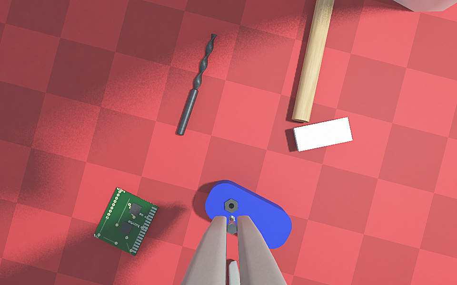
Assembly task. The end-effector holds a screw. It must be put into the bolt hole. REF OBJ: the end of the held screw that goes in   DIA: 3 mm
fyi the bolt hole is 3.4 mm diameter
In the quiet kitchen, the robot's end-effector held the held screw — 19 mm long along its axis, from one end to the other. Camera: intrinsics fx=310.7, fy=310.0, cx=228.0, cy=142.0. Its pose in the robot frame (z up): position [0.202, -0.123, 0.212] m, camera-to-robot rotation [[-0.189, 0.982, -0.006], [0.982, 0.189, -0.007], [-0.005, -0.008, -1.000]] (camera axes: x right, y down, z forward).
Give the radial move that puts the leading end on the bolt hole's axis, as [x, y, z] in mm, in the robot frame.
[0.8, 0.1, 0.0]
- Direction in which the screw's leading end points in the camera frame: [0.01, 0.01, 1.00]
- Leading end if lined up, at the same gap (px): (231, 220)
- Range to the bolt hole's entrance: 19.5 cm
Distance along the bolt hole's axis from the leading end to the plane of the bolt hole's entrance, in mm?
Can't tell exactly from nearly end-on: roughly 18 to 39 mm. A side view would settle it.
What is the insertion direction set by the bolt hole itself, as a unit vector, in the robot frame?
[0.00, 0.00, -1.00]
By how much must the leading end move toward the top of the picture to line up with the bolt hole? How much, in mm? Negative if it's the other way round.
-0.8
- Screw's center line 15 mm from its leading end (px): (231, 226)
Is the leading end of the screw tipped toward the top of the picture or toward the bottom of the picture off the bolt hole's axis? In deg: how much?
0°
